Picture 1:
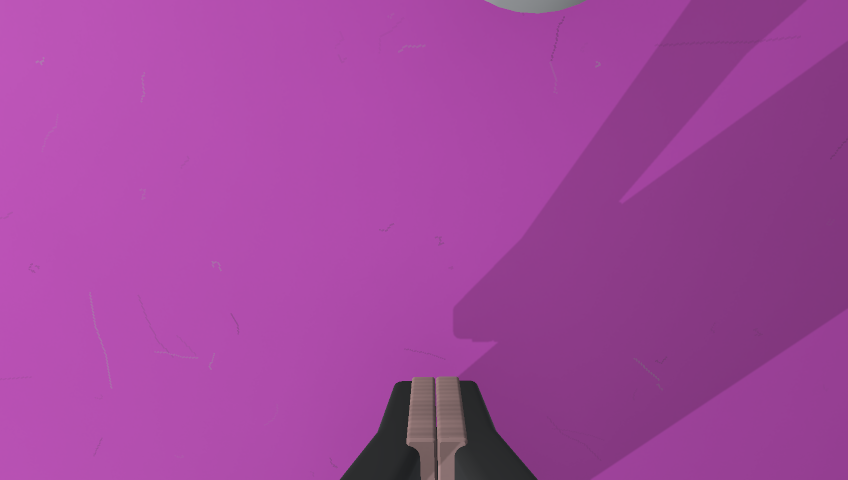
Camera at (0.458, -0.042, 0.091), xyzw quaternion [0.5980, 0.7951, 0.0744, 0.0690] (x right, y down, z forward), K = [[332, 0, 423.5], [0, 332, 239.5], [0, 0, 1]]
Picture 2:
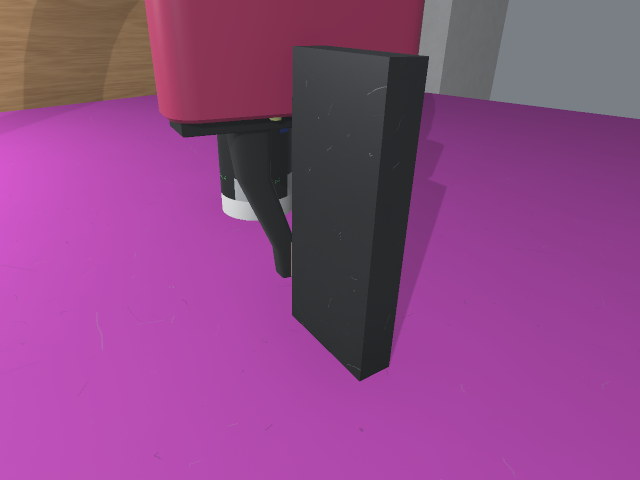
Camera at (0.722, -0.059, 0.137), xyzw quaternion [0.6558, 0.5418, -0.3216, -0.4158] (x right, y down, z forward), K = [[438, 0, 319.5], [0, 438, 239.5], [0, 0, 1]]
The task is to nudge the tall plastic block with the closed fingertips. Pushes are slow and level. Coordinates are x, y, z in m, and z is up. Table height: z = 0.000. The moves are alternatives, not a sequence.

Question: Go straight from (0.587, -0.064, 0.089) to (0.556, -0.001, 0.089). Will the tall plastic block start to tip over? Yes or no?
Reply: Yes

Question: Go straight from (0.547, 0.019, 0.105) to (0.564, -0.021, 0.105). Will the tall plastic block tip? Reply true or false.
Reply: true
